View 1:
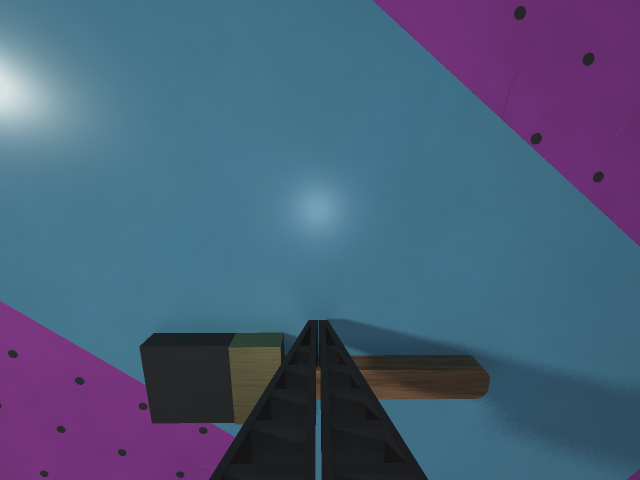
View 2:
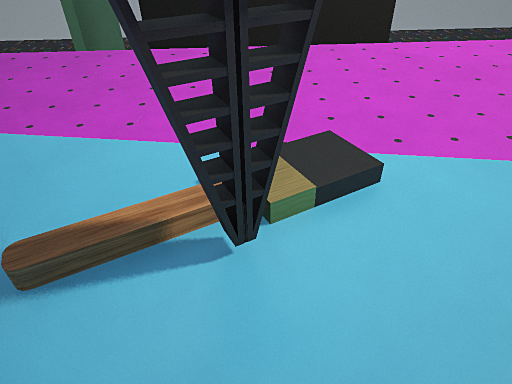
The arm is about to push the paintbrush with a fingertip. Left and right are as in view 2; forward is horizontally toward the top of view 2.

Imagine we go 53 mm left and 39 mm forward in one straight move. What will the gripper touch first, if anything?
The paintbrush
